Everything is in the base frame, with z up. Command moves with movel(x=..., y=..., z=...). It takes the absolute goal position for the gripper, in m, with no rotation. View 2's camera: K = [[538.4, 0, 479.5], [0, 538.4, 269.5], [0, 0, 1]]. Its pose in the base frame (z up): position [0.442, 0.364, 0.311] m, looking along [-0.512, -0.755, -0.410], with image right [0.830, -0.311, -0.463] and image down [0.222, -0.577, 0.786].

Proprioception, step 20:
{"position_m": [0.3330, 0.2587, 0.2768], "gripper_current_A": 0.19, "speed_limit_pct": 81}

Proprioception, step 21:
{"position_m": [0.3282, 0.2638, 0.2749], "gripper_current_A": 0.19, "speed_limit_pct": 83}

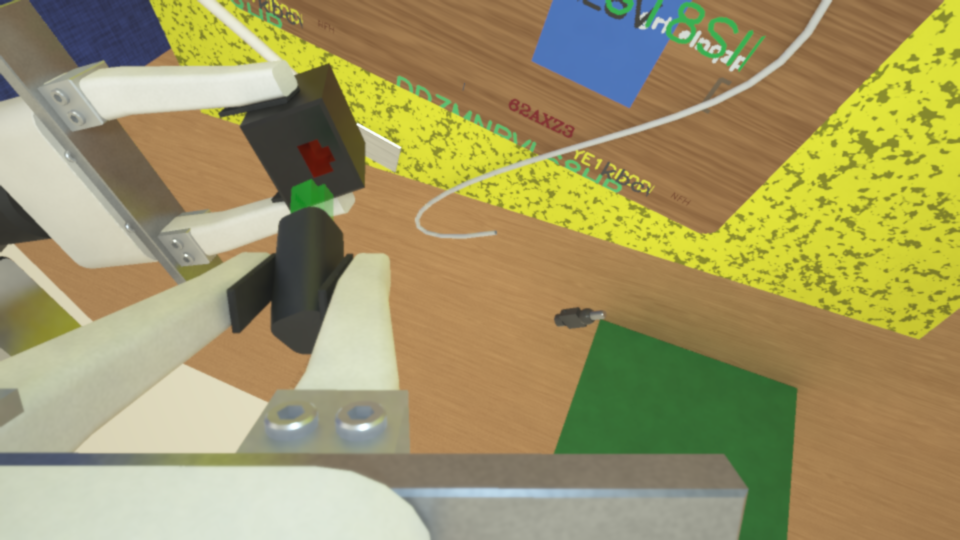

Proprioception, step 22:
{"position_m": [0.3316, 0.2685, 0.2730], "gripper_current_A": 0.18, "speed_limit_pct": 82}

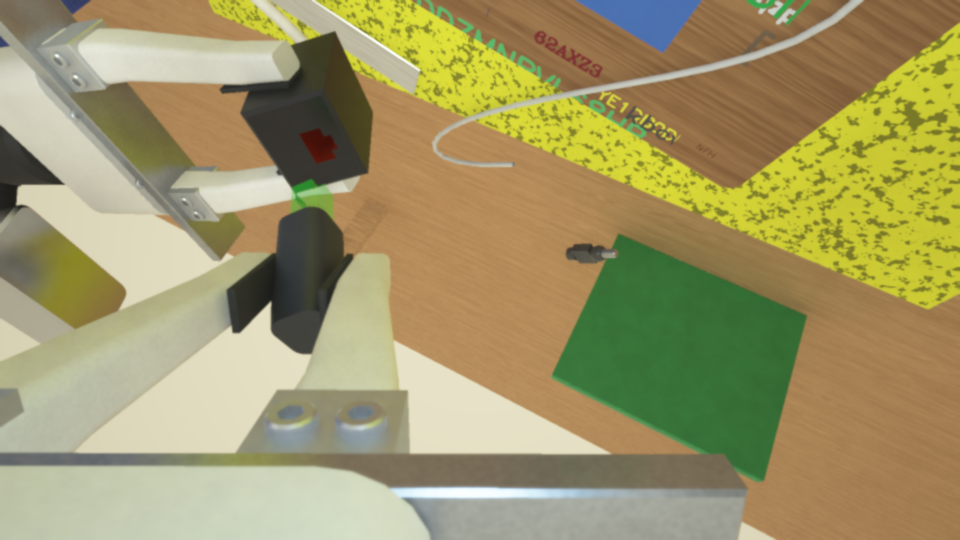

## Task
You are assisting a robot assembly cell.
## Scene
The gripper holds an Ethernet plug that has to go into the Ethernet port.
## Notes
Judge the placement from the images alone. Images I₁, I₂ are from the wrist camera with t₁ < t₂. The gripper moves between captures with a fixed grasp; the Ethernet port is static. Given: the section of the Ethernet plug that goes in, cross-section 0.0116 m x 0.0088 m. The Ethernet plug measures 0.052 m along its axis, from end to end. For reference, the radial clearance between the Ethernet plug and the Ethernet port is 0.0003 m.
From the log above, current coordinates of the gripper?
[0.3316, 0.2685, 0.2730]
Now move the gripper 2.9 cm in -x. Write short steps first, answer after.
Now at [0.3316, 0.2685, 0.2730]
Move by [-0.0290, 0.0000, 0.0000]
x: 0.3316 - 0.0290 = 0.3026
y: 0.2685 + 0.0000 = 0.2685
z: 0.2730 + 0.0000 = 0.2730
Answer: movel(x=0.3026, y=0.2685, z=0.2730)
